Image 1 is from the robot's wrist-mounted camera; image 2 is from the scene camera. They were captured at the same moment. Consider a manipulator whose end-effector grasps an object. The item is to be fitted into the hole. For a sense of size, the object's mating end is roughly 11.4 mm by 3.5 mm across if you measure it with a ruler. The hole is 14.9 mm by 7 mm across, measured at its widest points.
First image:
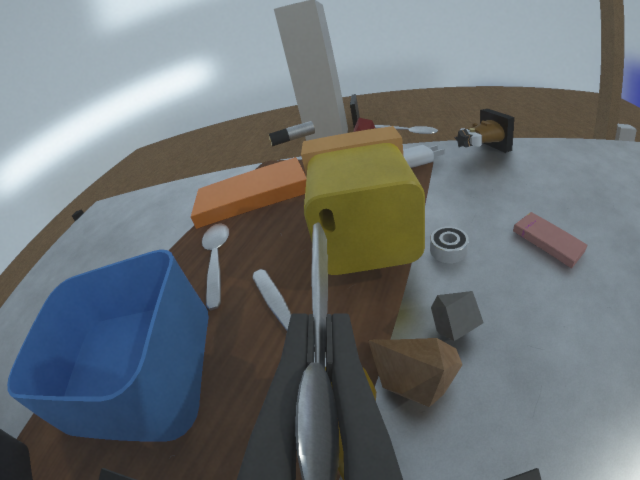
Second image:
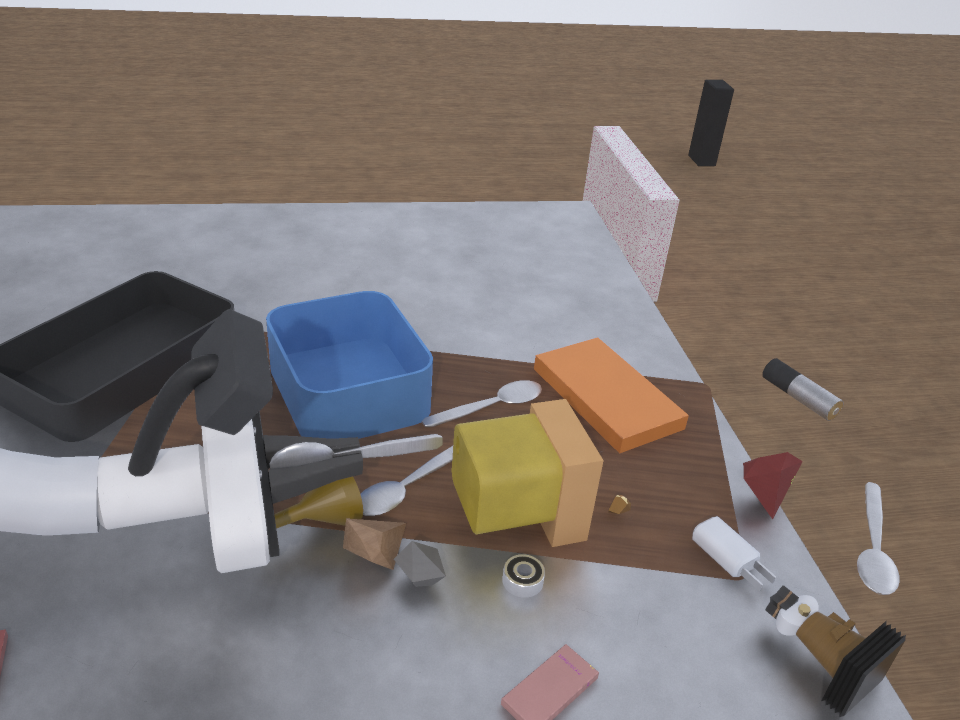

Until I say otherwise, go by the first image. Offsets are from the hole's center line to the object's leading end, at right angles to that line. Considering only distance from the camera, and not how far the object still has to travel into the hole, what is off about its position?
It is too close to the camera

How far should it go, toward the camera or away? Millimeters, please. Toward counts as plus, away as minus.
-3.0 mm

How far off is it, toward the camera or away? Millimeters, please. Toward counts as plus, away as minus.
+3.0 mm

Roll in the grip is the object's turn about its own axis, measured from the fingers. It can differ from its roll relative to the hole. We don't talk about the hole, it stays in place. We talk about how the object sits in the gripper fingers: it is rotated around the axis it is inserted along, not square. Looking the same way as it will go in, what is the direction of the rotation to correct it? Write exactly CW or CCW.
CW

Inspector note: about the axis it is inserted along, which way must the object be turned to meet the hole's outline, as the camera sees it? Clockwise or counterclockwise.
clockwise

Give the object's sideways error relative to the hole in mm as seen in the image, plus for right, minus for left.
-3.7 mm
